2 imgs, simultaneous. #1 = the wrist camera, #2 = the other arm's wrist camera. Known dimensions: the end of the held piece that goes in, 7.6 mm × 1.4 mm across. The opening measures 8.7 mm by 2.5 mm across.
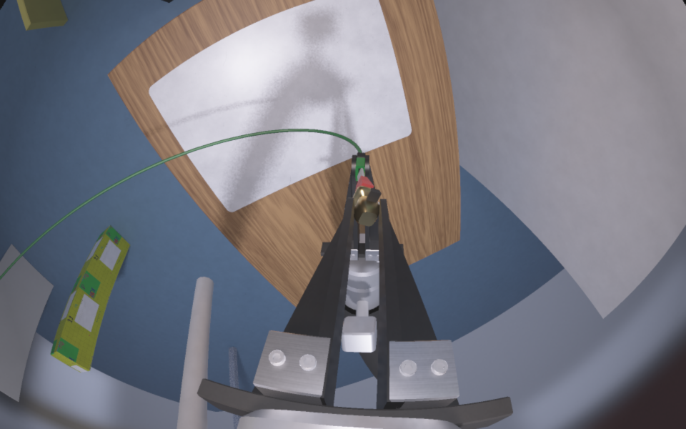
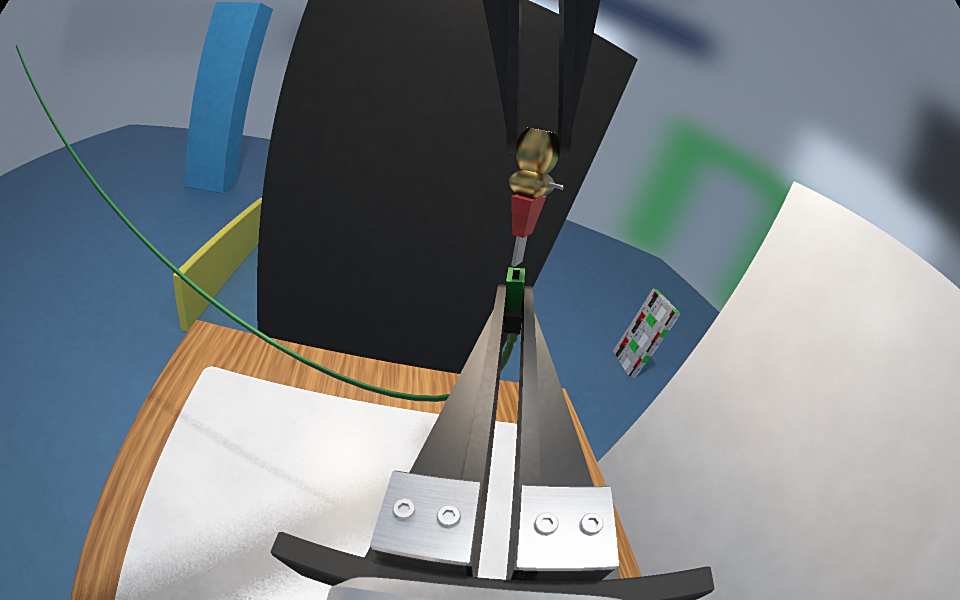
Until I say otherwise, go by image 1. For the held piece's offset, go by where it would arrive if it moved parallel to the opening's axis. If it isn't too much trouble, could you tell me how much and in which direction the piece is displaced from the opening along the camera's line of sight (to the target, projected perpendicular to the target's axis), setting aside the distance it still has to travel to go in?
3 mm toward the camera
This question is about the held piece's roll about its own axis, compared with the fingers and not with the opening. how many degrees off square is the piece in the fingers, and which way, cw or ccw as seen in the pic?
21° cw
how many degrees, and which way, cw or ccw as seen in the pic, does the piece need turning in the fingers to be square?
21° ccw
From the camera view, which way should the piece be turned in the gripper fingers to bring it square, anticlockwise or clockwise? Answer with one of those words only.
anticlockwise
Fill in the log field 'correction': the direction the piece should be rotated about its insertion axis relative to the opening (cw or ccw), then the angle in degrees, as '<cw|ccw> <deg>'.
ccw 21
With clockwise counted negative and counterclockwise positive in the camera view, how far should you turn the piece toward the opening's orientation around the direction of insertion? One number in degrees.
+21°
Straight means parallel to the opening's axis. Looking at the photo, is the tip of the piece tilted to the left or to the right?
To the left.
